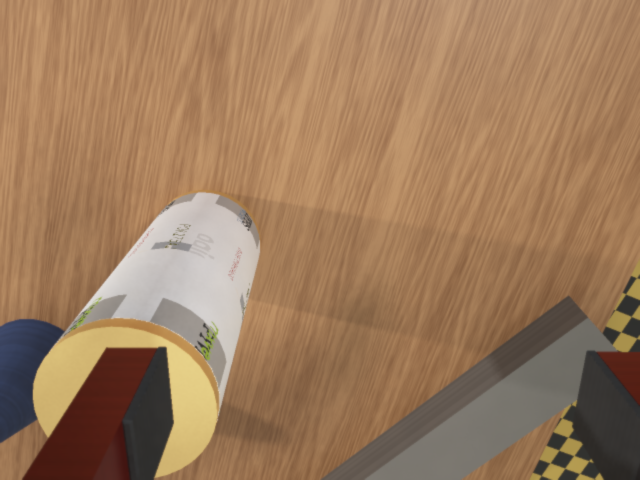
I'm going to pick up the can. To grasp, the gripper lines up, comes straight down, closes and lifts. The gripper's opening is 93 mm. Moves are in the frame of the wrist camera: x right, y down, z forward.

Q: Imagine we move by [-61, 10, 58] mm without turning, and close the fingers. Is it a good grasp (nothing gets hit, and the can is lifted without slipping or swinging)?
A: Yes.
